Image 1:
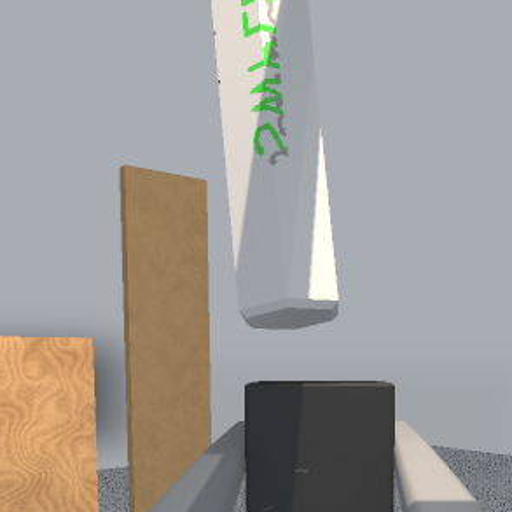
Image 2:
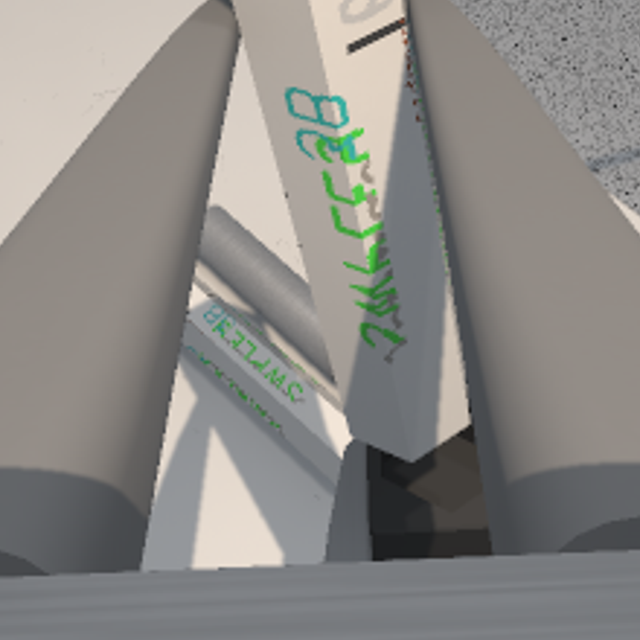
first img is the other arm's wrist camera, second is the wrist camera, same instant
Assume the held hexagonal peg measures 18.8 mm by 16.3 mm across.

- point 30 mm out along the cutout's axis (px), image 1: [320, 201]
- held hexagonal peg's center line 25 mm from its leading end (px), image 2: [384, 288]
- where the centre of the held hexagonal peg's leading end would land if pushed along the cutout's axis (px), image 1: [291, 381]
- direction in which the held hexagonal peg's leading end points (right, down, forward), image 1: [0.10, 0.99, -0.09]

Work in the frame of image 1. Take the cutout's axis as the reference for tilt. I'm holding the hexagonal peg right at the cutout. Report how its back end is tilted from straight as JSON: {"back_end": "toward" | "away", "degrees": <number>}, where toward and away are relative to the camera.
{"back_end": "away", "degrees": 9}

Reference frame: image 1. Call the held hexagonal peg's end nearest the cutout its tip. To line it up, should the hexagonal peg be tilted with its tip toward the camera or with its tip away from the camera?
Tilt it 9° with its tip away from the camera.
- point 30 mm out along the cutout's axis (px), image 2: [446, 335]
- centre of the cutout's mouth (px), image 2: [445, 435]

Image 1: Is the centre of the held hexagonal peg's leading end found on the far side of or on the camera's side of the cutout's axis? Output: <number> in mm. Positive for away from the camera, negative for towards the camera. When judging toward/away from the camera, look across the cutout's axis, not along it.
0

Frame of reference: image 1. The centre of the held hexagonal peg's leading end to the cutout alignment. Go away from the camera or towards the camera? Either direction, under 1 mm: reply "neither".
neither
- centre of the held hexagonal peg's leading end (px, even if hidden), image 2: [409, 404]

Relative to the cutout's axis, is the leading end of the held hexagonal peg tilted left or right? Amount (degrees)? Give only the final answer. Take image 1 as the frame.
5° right
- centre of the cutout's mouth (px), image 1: [320, 381]
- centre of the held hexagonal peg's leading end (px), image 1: [291, 319]
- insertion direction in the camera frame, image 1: [0.00, 1.00, 0.08]
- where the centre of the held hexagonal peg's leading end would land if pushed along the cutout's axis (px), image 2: [410, 436]
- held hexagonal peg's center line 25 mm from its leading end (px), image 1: [277, 176]

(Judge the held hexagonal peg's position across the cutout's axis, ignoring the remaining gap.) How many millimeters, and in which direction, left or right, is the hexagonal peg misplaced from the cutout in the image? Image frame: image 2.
5 mm, left

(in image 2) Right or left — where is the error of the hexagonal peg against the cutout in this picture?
Left

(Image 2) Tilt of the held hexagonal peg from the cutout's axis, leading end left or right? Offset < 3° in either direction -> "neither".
right

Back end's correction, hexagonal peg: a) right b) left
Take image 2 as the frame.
a
